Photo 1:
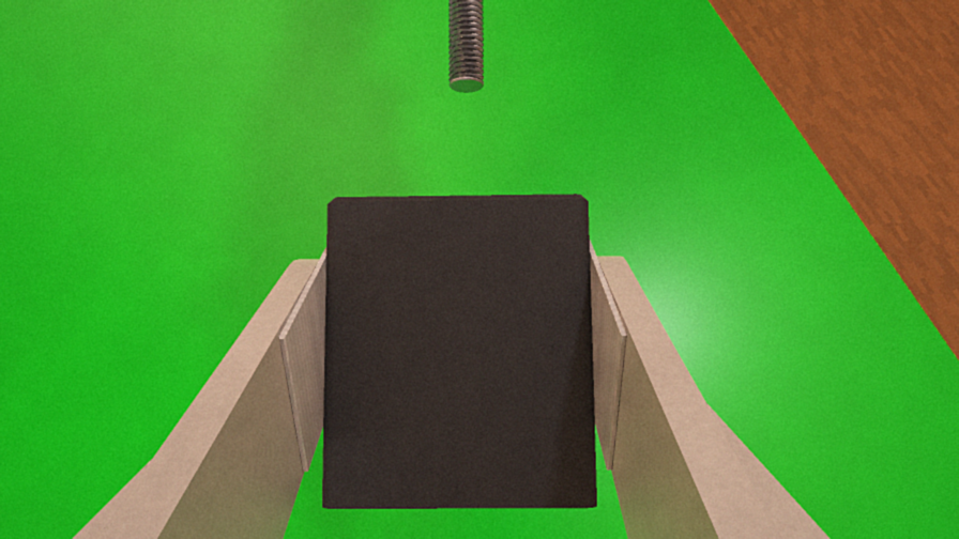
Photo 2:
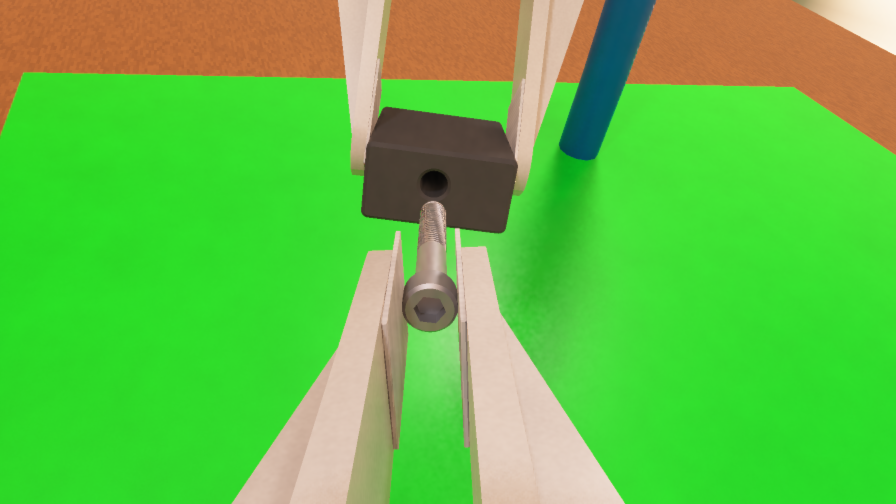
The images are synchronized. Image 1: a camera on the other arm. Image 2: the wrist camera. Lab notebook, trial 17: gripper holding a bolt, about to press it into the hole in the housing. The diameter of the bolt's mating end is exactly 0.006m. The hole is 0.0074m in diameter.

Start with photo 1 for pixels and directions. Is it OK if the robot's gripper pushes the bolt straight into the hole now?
Yes. It's lined up and straight, so guide it straight in.
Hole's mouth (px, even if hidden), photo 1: (467, 207)
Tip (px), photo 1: (466, 86)
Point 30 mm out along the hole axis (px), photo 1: (465, 32)
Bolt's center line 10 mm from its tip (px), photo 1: (466, 29)
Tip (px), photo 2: (433, 212)
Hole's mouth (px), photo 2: (433, 185)
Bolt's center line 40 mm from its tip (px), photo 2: (430, 297)
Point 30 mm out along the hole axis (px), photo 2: (432, 229)
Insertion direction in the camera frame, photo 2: [0.00, -0.43, 0.90]
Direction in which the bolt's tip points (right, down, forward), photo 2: [0.00, -0.43, 0.90]
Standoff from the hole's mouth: 20.5 mm
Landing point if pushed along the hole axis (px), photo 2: (433, 184)
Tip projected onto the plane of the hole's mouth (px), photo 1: (467, 207)
